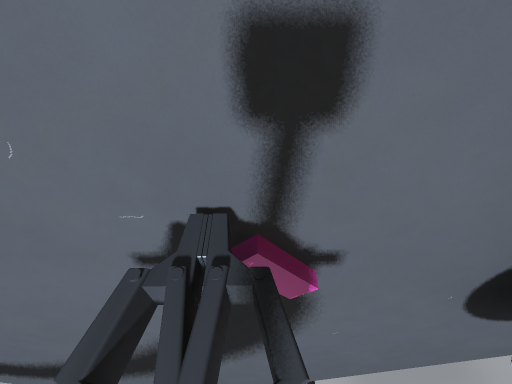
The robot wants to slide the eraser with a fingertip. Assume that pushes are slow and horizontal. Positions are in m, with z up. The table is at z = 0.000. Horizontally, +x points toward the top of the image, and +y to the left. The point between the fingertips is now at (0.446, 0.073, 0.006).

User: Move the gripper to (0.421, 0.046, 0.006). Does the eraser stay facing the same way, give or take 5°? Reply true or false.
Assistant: false

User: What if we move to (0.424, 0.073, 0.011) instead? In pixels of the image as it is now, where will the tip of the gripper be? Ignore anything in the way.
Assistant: (215, 259)

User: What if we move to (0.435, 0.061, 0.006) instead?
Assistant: (239, 239)

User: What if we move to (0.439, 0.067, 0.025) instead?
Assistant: (223, 270)

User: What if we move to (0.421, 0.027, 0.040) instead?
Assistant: (313, 320)

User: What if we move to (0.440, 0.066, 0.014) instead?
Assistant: (228, 248)

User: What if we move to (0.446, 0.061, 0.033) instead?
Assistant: (235, 281)
